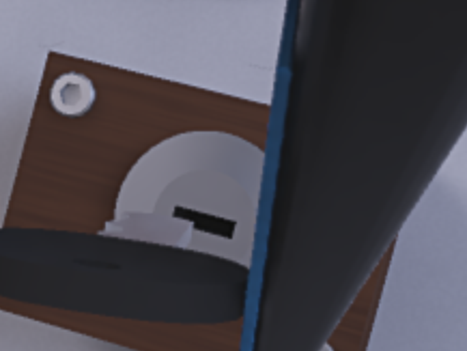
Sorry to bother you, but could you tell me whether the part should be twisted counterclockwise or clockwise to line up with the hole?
Clockwise
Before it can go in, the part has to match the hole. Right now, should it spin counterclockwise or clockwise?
clockwise
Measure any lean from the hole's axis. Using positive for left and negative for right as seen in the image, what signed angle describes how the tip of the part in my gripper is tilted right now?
5.6°
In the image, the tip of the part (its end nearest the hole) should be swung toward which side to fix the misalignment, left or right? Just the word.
right
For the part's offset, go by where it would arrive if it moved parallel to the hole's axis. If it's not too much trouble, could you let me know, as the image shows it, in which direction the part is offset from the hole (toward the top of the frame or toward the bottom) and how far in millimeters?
Toward the bottom of the frame, 1.0 mm
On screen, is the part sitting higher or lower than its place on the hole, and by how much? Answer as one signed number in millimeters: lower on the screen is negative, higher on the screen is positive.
-1.0 mm
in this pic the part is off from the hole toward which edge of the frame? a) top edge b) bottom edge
b
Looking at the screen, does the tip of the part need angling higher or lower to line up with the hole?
Lower
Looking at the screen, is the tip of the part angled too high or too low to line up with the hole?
Too high
